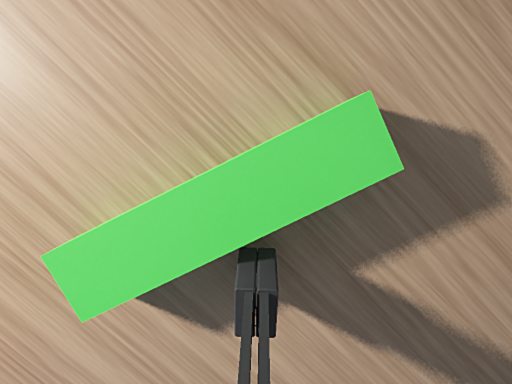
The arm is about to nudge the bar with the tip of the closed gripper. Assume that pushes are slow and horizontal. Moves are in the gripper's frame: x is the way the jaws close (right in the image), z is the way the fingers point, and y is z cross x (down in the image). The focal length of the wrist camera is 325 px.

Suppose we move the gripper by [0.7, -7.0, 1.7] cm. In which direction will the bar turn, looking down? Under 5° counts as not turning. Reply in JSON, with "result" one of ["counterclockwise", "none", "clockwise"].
{"result": "counterclockwise"}

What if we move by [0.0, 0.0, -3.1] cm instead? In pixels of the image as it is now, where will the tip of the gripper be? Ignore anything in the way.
[255, 315]
